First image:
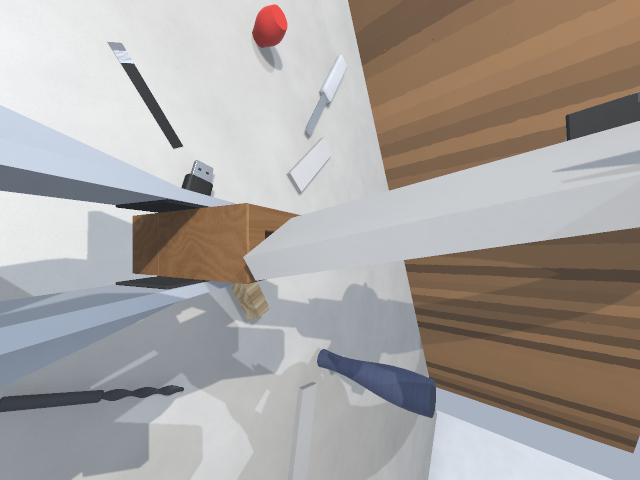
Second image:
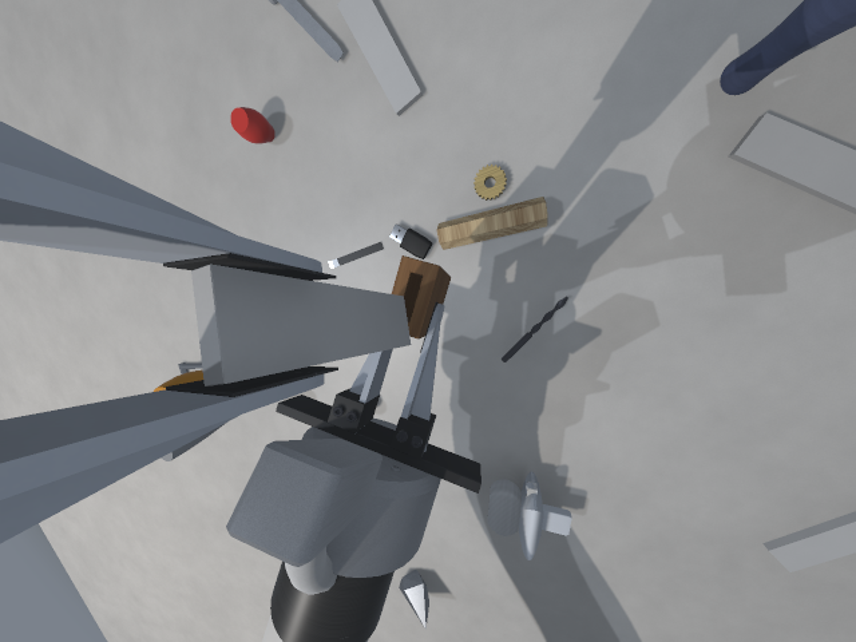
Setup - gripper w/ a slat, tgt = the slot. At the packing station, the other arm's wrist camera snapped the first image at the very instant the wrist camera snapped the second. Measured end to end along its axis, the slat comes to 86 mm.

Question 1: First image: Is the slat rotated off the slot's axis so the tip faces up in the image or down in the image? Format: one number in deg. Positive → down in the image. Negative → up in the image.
+10

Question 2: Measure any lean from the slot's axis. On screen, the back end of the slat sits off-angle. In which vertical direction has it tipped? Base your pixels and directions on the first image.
Up

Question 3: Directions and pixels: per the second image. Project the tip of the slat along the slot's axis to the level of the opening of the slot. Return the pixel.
(403, 321)

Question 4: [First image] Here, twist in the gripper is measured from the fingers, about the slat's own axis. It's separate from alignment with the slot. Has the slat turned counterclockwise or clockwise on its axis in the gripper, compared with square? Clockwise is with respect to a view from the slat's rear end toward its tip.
Counterclockwise

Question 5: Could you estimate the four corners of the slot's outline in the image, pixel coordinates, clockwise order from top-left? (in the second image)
(410, 271), (423, 275), (409, 322), (397, 318)

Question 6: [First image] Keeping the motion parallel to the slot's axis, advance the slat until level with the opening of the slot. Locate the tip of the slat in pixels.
(265, 244)

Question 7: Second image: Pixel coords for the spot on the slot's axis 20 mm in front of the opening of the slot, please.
(398, 295)

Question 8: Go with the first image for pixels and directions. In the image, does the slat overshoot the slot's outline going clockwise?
No.

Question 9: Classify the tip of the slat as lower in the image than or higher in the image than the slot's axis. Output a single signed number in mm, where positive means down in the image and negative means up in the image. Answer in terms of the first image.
+0.4

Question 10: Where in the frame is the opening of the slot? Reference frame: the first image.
(290, 243)

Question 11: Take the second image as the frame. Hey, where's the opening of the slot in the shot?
(410, 297)

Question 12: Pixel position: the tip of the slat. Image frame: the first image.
(275, 244)

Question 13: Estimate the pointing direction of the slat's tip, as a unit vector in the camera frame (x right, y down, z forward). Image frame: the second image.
[0.35, -0.01, 0.94]

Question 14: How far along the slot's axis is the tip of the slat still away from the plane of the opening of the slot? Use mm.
3.4 mm

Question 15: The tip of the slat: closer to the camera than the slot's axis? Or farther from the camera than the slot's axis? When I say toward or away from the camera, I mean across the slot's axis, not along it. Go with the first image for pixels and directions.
Closer

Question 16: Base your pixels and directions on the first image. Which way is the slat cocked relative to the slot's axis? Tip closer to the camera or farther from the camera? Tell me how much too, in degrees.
Farther, 1°

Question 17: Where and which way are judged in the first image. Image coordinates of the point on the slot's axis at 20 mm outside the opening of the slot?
(352, 242)

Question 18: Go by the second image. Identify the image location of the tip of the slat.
(401, 321)

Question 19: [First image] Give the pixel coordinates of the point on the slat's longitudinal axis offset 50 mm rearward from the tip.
(530, 187)

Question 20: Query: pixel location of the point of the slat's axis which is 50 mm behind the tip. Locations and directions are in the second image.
(331, 323)
